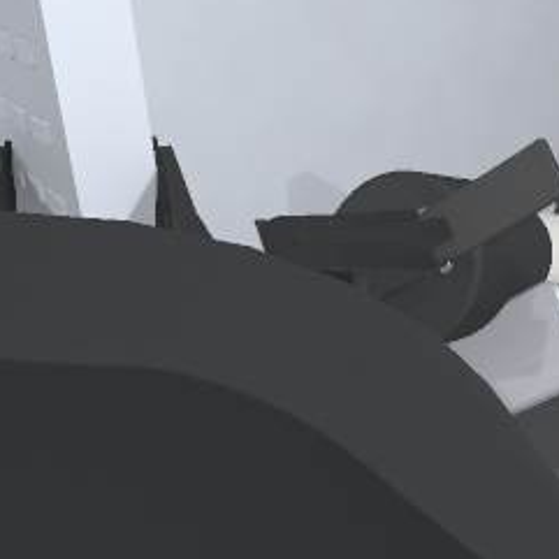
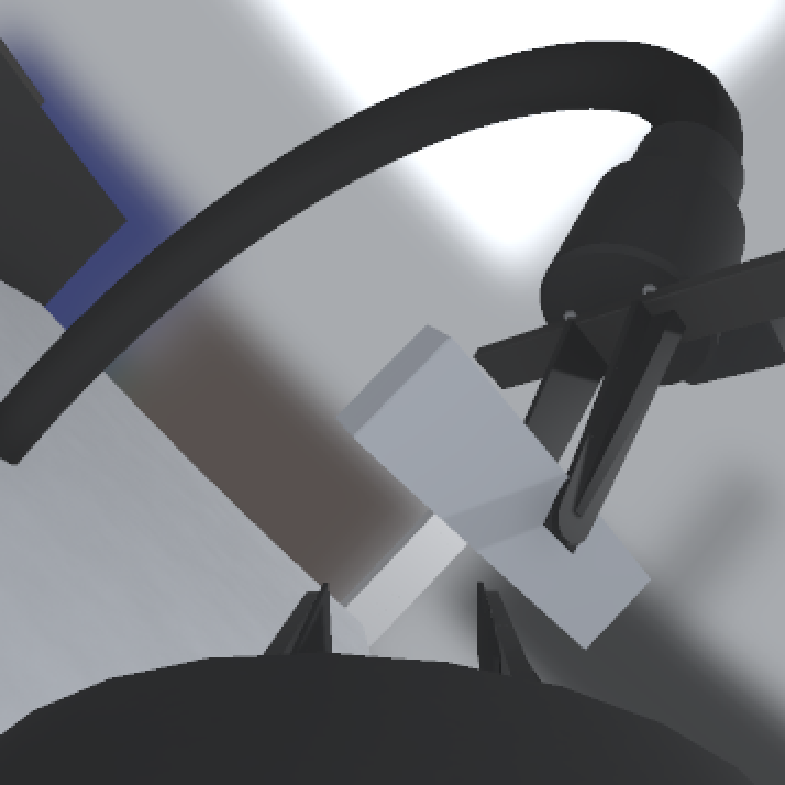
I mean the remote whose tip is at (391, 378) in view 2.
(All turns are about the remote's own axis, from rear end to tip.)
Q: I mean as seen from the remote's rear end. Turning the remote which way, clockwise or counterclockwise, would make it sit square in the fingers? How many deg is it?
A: 30° clockwise
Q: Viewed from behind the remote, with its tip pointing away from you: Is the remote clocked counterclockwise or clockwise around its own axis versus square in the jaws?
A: Counterclockwise
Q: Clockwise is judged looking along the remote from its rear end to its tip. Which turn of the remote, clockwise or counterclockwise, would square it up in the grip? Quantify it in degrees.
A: 30° clockwise
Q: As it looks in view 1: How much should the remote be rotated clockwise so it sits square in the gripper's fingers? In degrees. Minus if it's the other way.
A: 30
